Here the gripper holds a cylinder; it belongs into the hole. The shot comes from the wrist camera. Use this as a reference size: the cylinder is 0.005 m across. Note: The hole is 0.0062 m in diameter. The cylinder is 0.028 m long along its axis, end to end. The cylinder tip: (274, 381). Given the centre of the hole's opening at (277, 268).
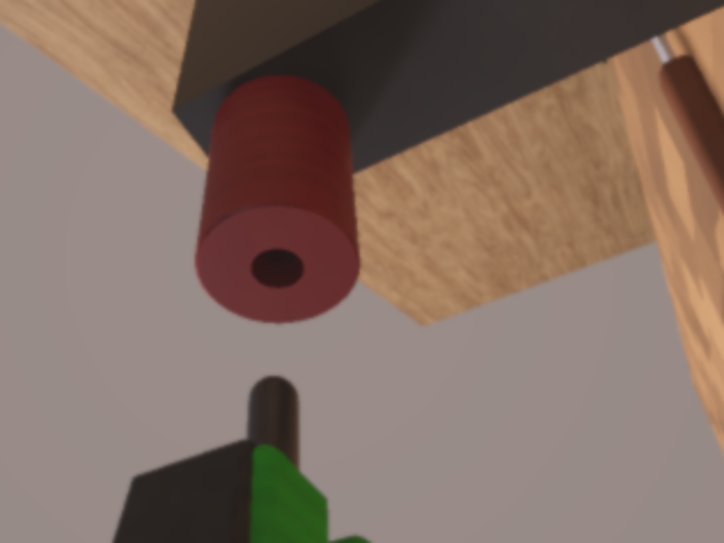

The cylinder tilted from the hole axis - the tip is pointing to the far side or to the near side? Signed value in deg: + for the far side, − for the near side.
0
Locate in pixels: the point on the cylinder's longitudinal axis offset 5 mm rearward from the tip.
(273, 422)
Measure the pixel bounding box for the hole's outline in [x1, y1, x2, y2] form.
[250, 248, 304, 288]
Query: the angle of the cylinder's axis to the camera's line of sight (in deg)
51 degrees
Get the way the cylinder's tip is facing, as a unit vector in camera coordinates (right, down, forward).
[0.02, -0.67, 0.74]
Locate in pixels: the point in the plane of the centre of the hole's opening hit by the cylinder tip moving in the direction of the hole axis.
(277, 267)
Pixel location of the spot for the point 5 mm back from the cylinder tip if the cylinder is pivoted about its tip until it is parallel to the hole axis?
(273, 422)
